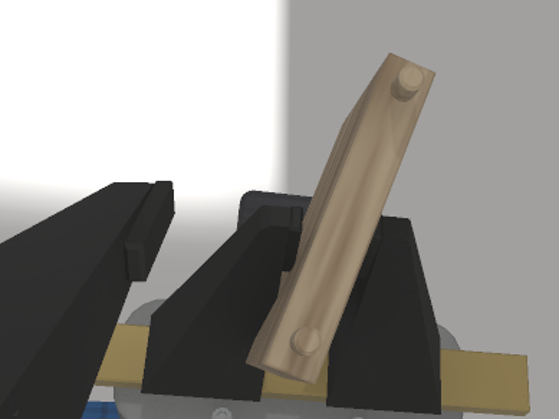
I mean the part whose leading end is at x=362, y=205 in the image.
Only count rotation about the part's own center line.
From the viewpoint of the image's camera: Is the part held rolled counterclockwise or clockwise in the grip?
Clockwise
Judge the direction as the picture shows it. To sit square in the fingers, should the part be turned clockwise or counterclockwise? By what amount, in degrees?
Counterclockwise, 17.2°
